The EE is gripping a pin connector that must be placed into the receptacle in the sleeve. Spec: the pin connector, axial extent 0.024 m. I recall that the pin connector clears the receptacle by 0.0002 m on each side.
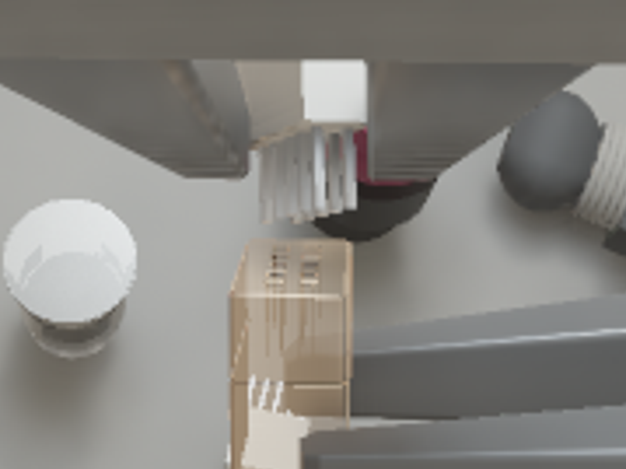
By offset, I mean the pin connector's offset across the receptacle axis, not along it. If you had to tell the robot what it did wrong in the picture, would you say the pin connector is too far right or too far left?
I'd say it's too far right.
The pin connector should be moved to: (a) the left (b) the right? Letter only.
a
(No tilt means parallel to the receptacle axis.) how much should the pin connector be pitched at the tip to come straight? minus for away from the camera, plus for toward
-20°
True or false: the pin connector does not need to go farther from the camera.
False
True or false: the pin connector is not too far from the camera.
True
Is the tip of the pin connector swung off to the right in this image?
Yes.
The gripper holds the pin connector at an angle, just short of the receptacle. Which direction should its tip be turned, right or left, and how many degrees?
Left, 2 degrees
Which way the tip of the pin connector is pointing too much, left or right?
It points too much to the right.
